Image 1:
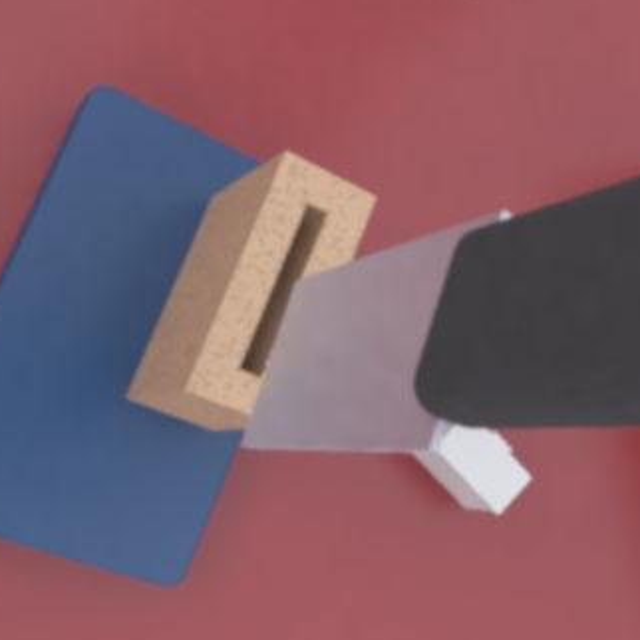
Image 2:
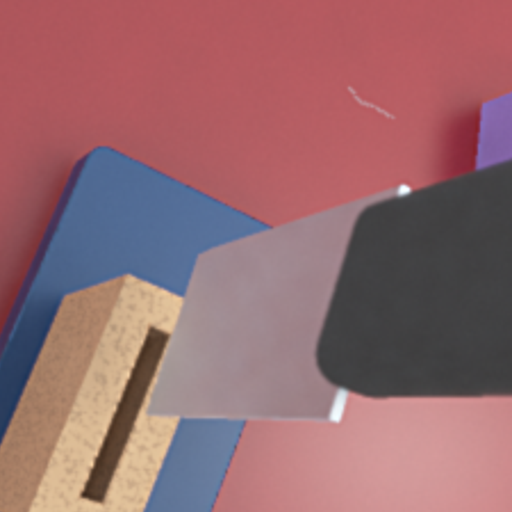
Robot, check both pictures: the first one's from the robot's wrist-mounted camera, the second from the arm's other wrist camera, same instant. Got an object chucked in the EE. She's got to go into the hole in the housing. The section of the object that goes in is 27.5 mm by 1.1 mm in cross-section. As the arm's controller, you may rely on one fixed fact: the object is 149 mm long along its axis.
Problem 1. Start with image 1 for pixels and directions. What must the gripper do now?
Twist the object 3° clockwise, as seen from its back end. Shift the object 10.8 mm up in the image and 8.5 mm farther from the camera. Then guide it straight in.
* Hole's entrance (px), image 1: (285,289)
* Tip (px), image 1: (269,363)
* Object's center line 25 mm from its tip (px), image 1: (321,354)
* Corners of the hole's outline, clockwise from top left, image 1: (308,203), (328,213), (261,377), (239,368)
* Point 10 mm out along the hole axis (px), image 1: (304,283)
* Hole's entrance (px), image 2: (127,413)
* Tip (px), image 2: (173,334)
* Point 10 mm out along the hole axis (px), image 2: (143,414)
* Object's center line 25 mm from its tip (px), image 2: (224,325)
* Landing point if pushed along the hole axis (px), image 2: (158,336)
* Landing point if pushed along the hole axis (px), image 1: (253,366)
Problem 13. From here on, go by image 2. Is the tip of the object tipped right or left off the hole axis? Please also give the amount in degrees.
0°
